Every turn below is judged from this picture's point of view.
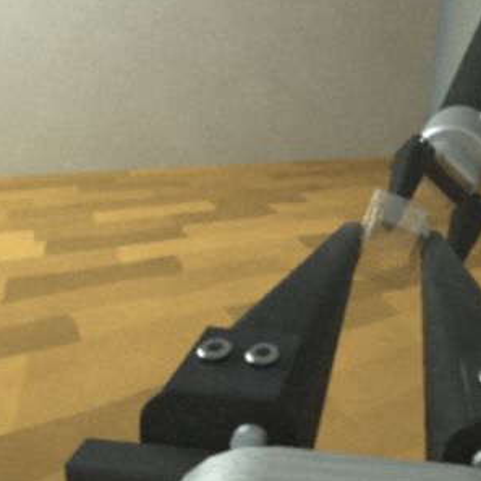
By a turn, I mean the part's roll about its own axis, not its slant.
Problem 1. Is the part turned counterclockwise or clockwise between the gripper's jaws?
Clockwise
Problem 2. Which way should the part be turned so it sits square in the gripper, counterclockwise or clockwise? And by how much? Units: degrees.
15° counterclockwise
